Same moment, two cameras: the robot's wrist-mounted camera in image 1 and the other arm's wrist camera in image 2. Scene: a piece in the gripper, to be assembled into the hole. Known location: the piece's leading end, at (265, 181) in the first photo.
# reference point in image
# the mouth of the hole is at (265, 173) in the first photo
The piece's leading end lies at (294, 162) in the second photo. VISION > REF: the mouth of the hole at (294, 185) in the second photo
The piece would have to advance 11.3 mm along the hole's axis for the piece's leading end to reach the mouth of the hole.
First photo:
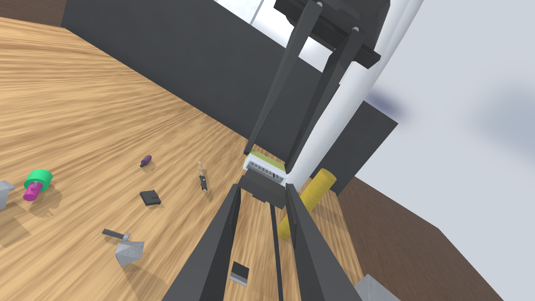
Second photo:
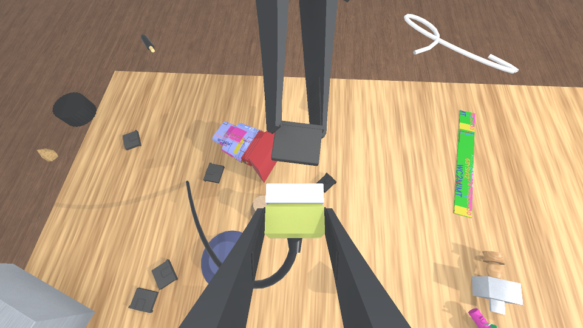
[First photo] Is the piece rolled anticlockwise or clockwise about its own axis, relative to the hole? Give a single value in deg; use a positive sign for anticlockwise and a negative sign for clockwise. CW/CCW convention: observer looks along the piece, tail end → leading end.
1
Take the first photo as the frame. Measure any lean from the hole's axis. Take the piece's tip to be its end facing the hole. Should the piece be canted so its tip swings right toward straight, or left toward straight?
Left
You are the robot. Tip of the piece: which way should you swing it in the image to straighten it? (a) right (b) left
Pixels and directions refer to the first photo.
b
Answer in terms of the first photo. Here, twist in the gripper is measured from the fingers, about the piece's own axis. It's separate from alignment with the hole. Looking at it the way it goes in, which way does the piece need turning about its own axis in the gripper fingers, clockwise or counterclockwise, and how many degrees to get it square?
28° counterclockwise
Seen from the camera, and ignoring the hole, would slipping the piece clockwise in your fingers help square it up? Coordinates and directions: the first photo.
No
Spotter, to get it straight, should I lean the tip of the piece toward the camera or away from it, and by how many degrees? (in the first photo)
Toward the camera, 7°
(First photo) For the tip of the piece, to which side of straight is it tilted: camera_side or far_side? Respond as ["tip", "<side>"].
["tip", "far_side"]
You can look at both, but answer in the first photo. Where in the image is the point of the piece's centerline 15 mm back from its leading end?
(263, 189)
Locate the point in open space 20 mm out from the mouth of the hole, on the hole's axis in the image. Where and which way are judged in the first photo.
(265, 187)
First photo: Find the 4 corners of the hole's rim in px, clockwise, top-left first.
(249, 160), (284, 178), (279, 185), (245, 168)
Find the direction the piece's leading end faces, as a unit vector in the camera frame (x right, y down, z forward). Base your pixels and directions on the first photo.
[0.05, -0.16, 0.99]
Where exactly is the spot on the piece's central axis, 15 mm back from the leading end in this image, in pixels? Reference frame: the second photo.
(298, 133)
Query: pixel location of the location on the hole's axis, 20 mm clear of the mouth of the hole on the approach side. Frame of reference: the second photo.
(294, 145)
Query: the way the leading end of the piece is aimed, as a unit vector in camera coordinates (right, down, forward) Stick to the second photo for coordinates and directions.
[-0.12, 0.97, -0.23]
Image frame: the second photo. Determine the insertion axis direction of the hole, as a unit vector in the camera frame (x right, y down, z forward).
[0.00, 0.95, -0.30]
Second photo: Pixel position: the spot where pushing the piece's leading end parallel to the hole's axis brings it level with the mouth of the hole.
(294, 185)
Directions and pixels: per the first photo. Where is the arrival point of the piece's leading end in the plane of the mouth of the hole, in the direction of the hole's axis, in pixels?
(265, 173)
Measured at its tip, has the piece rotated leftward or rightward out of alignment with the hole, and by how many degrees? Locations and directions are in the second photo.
Leftward, 7°
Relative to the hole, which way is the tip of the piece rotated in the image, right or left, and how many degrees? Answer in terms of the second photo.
Left, 7 degrees
